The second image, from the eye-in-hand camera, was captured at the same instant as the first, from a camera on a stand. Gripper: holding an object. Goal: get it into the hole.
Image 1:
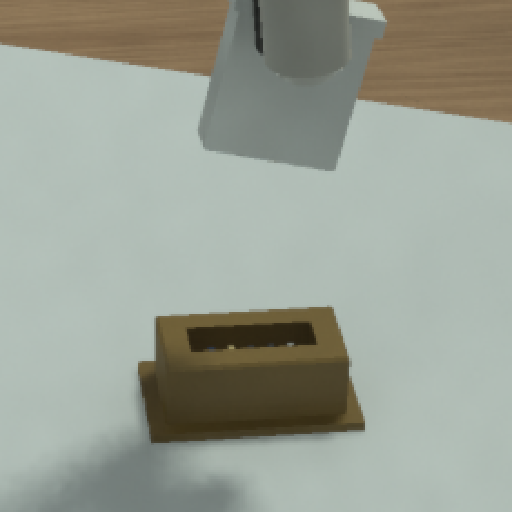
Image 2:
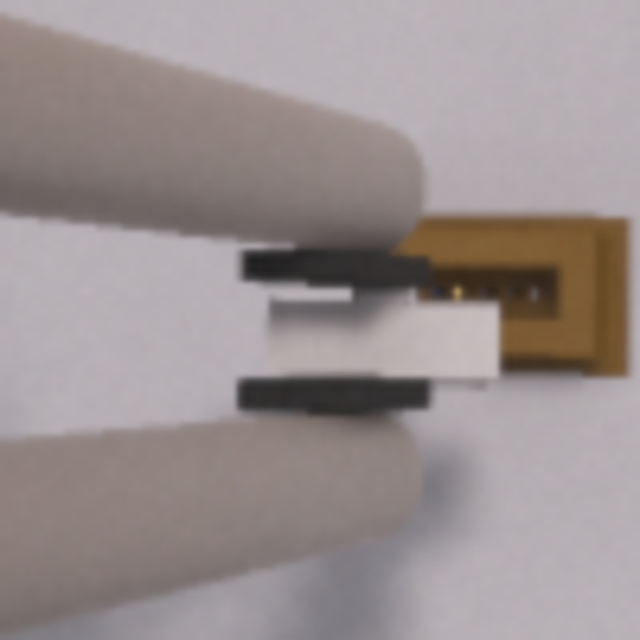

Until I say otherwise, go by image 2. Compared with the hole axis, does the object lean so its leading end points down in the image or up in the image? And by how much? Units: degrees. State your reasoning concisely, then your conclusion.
Leading end at (394, 357)
10 mm back along its center line: (388, 347)
If it were straight, that would be at (358, 358)
The difference has a component of 10.6 px up in the image
At about 12.79 px/mm, that's 10.6 / 12.79 = 0.8 mm
Its tail end leans asin(0.8 / 10) = 5° that way, so its leading end points down in the image
Answer: 5° down

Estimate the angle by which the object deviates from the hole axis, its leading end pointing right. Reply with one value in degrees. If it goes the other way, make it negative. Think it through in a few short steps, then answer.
Leading end at (394, 357)
10 mm back along its center line: (388, 347)
If it were straight, that would be at (358, 358)
The difference has a component of 29.1 px right
At about 12.44 px/mm, that's 29.1 / 12.44 = 2.3 mm
Its tail end leans asin(2.3 / 10) = 13° that way, so its leading end points left
Answer: -13

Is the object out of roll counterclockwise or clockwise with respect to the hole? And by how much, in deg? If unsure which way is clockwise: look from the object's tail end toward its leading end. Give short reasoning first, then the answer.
Across its leading end, its midline runs from (299, 355) to (487, 359)
Matched to the hole, that would run from (299, 355) to (487, 359)
So it's rolled about 0°
Answer: 0°

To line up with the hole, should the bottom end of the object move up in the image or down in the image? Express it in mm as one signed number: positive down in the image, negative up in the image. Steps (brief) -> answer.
Leading end at (394, 357), hole at (479, 293)
Gap along the axis ≈ 28.9 mm
Pushed straight in, it lands at (475, 354)
Its miss has a component of 61.8 px down in the image
Scale that way ≈ 10.21 px/mm
Offset = 61.8 / 10.21 = 6.1 mm
Answer: -6.1
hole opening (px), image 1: (251, 336)
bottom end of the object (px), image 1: (265, 153)
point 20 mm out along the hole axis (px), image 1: (257, 195)
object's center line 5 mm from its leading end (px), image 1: (276, 112)
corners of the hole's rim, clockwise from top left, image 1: (185, 328), (310, 321), (317, 344), (191, 351)
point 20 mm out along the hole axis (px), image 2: (426, 287)
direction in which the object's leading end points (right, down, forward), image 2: [-0.12, 0.06, 0.99]
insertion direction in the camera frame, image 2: [0.12, -0.02, 0.99]
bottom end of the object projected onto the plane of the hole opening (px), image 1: (256, 363)

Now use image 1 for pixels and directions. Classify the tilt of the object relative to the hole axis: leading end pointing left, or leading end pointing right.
left

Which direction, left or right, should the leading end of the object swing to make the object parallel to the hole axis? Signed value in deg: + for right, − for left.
12
